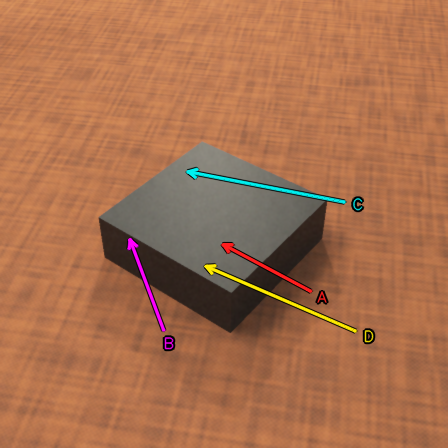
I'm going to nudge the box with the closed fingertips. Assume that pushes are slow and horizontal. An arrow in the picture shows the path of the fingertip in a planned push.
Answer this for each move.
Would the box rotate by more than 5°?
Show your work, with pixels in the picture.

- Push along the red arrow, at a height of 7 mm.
Center of mass: (215, 228)
Path: (310, 291) to (223, 244)
Looking along the push, its line passes 1 mm left of the center of mass.
That leaves almost no lever to turn it.
Answer: No.
